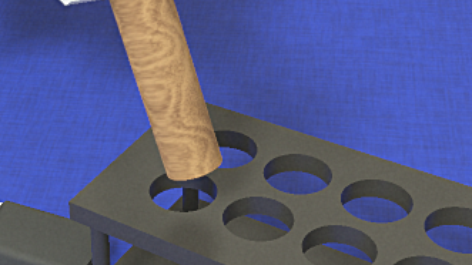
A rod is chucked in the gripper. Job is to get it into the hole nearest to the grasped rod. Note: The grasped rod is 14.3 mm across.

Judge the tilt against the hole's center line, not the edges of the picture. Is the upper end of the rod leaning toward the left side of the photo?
Yes

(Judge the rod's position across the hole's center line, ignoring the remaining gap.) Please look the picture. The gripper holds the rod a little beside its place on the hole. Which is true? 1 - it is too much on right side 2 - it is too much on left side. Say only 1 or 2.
1

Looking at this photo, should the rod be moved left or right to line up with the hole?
It should be moved left.

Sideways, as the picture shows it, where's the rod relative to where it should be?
Too far right

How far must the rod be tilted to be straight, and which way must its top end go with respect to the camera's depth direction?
14 degrees, top end toward the camera

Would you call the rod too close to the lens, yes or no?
Yes

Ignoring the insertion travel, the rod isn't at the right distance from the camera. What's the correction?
Move it farther from the camera.
